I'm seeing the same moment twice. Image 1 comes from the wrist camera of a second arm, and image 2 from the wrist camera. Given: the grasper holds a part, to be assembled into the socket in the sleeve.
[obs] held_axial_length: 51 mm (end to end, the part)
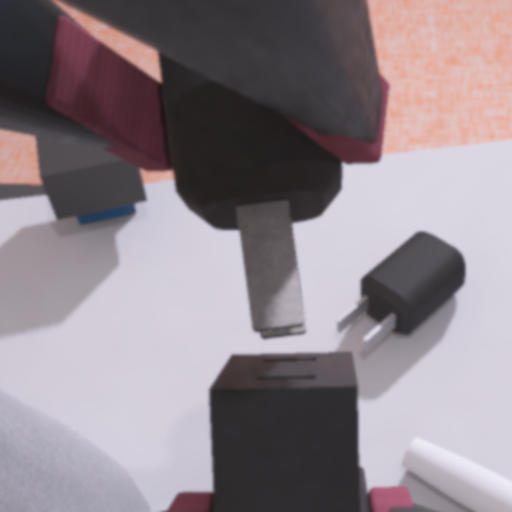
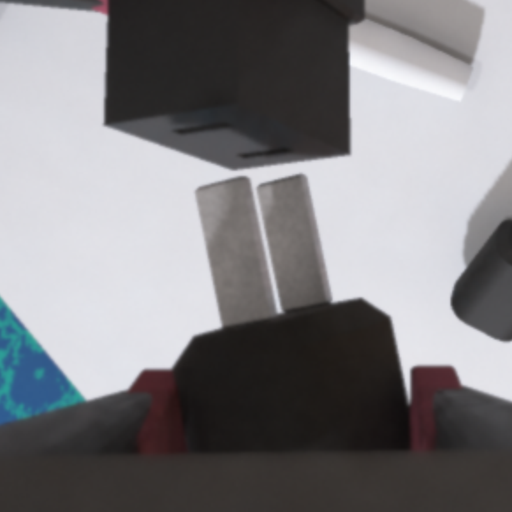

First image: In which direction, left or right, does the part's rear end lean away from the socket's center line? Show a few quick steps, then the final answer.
Tip at (281, 333)
20 mm back along its center line: (261, 179)
If it were straight, that would be at (276, 173)
The difference has a component of 16.1 px left
At about 7.96 px/mm, that's 16.1 / 7.96 = 2.0 mm
Its rear end leans asin(2.0 / 20) = 6° that way, so its tip points right
Final answer: Left

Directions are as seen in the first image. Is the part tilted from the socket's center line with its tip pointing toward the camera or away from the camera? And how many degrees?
Toward, 12°

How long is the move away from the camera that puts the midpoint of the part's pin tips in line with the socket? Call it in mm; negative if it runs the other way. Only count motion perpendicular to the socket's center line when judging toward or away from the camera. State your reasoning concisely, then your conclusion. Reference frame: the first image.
The first image: tip at (281, 333), socket at (288, 368)
The second image: tip at (252, 179), socket at (235, 141)
Let g be the gap along the axis, d the offset away from the first image's camera, and s the offset to the right in the first image
s ≈ -0.7 mm
In the first image it looks 4.4 mm out along the axis: 0.98 g + 0.17 d = 4.4
In the second image it looks 2.0 mm across the axis (right is positive): 0.59 d - 0.81 s = 2.0
Solving: g = 4.1 mm, d = 2.4 mm
Final answer: -2.4

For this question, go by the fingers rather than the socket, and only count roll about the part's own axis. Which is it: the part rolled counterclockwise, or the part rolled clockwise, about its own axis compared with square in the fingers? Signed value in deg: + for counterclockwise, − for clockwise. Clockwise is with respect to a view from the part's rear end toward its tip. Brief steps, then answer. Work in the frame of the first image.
Across its tip, its midline runs from (257, 337) to (306, 330)
Square in the fingers, that would run from (260, 337) to (303, 330)
So it's rolled about 27° counterclockwise
Final answer: 27

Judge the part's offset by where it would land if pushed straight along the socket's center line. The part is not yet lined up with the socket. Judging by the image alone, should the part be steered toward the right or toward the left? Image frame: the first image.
Toward the right
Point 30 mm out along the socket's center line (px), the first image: (280, 122)
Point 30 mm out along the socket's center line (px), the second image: (232, 413)
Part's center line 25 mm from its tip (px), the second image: (297, 397)
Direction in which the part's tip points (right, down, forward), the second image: [-0.21, -0.98, 0.05]
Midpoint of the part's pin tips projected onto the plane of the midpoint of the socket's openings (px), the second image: (252, 145)
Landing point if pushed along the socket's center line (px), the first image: (282, 365)

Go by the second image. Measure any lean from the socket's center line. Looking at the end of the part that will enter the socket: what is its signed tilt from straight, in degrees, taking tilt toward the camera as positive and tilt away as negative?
7°

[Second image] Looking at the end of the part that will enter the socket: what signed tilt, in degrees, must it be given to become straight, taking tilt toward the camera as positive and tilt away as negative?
-7°
